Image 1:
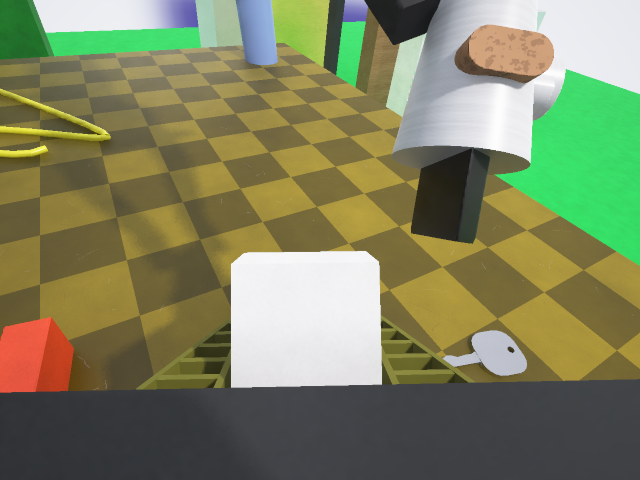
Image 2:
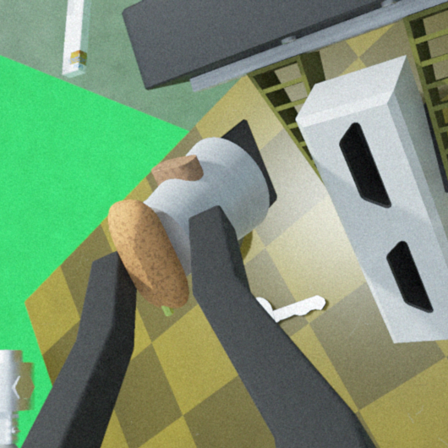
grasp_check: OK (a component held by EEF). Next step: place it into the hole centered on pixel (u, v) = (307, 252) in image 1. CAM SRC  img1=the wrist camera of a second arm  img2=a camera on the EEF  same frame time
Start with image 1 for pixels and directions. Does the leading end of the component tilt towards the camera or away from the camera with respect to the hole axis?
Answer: away
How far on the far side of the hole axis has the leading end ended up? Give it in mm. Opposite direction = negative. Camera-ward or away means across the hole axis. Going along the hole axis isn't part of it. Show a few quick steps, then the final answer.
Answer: Image 1: leading end at (441, 238), hole at (307, 252)
Image 2: leading end at (255, 160), hole at (363, 168)
Let g be the gap along the axis, d the offset away from image 1's camera, and s the offset to the right in image 1
s ≈ 34.1 mm
In image 1 it looks 2.9 mm out along the axis: 1.0 g - 0.01 d = 2.9
In image 2 it looks 8.2 mm out along the axis: 0.54 g + 0.76 d + 0.36 s = 8.2
Solving: g = 2.8 mm, d = -7.4 mm
Answer: -7.4
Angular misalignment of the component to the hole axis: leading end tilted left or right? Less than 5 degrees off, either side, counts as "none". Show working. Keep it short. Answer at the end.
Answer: Leading end at (441, 238)
50 mm back along its center line: (479, 25)
If it were straight, that would be at (434, 36)
The difference has a component of 40.4 px right
At about 4.43 px/mm, that's 40.4 / 4.43 = 9.1 mm
Its rear end leans asin(9.1 / 50) = 10° that way, so its leading end points left
Answer: left
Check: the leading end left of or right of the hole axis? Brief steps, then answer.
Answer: Leading end at (441, 238), hole at (307, 252)
Gap along the axis ≈ 2.8 mm
Pushed straight in, it lands at (441, 250)
Its miss has a component of 134.1 px right
Scale that way ≈ 3.94 px/mm
Offset = 134.1 / 3.94 = 34.0 mm
Answer: right
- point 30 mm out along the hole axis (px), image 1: (305, 145)
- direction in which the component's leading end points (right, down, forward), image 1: [-0.15, 0.99, 0.06]
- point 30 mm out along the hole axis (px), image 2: (343, 222)
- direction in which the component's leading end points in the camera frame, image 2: [0.58, -0.52, 0.63]
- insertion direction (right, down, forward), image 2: [0.40, -0.60, 0.69]
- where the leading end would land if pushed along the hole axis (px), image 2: (257, 156)
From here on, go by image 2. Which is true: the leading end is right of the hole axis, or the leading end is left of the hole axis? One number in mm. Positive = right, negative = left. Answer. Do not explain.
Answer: -32.6
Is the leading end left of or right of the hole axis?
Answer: left
